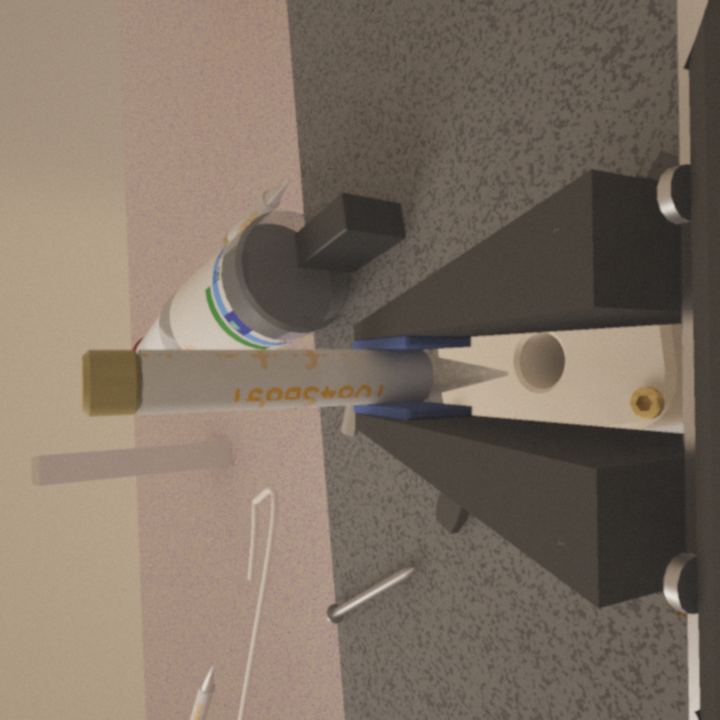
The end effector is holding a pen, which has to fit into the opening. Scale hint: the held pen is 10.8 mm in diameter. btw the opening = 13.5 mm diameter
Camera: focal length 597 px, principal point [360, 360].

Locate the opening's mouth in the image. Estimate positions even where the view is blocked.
[538, 360]
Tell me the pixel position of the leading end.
[506, 373]
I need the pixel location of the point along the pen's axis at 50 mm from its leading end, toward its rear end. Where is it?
[297, 378]
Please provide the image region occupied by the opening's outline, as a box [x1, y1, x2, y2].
[516, 332, 562, 389]
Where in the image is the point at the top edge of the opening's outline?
[538, 332]
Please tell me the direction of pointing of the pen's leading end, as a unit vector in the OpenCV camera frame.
[0.89, -0.01, 0.45]
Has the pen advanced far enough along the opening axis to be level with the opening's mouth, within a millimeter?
no
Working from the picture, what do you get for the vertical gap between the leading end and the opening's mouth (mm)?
12 mm
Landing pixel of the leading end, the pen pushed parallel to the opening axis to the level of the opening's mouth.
[541, 373]
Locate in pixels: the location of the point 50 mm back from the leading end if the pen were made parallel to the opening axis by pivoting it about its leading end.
[311, 377]
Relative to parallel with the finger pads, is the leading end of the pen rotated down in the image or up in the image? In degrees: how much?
0 degrees
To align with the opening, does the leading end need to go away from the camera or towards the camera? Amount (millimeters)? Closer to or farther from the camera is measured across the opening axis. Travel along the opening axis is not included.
away, 1 mm
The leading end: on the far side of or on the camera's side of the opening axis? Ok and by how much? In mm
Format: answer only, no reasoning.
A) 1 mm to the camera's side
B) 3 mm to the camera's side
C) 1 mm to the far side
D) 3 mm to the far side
A
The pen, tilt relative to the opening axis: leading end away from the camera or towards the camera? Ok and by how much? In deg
towards, 7 degrees
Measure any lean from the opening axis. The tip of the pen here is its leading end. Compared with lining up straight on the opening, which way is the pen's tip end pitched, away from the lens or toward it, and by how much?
Toward the lens, 7°
